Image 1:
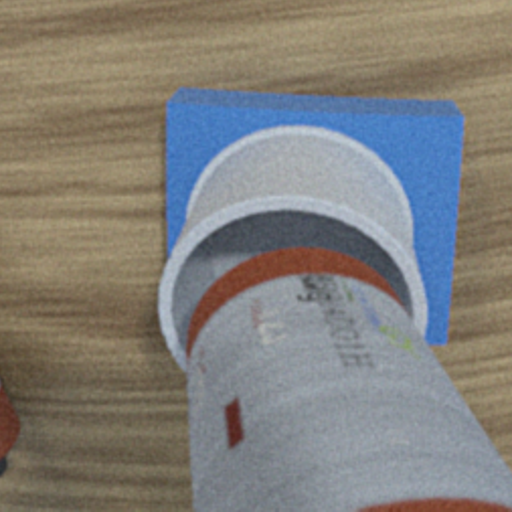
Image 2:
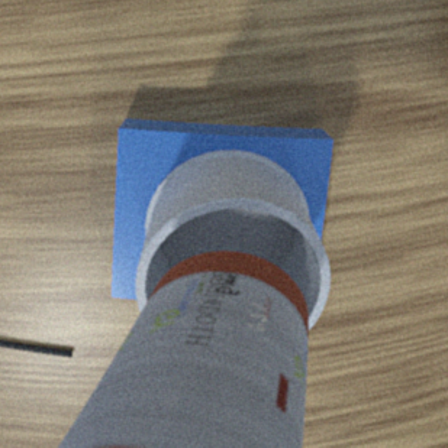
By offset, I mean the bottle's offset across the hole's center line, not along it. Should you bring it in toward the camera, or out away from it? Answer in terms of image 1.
Out away from it
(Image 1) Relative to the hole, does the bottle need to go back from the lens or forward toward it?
Back from the lens, 2 mm.
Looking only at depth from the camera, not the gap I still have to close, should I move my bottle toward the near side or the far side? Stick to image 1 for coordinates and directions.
Toward the far side.
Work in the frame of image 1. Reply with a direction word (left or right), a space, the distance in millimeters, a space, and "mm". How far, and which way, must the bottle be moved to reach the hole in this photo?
left 2 mm
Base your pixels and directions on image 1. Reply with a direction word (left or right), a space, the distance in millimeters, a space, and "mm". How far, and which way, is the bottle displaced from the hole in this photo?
right 2 mm
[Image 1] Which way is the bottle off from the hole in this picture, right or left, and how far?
Right, 2 mm
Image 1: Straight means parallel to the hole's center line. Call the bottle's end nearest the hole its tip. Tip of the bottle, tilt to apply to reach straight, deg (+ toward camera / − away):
2°
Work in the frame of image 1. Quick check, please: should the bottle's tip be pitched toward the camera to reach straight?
Yes
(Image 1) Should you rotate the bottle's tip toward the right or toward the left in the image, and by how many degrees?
Toward the right, 10°
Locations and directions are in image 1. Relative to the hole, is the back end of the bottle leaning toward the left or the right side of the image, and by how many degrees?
Toward the right side, 10 degrees
